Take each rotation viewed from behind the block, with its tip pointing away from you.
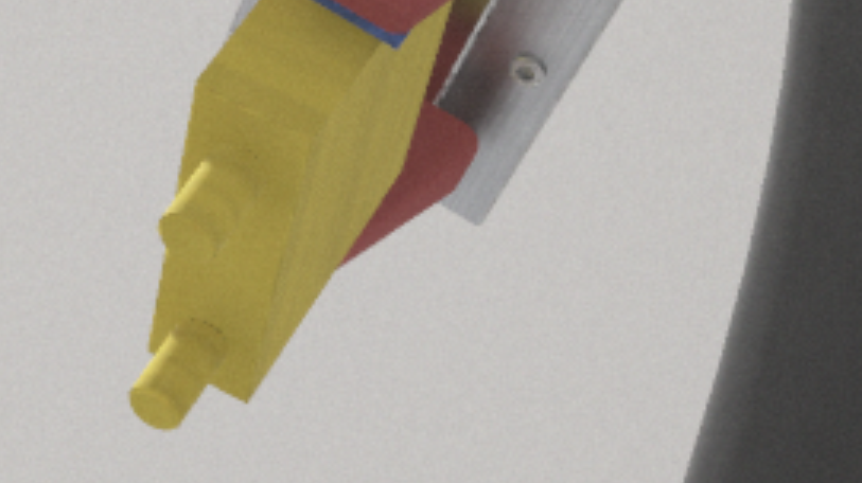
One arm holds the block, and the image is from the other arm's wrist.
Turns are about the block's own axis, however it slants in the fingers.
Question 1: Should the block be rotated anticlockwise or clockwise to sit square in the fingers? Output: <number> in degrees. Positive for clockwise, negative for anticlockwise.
-8

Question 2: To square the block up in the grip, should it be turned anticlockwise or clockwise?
anticlockwise

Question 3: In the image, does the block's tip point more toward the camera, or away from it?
toward
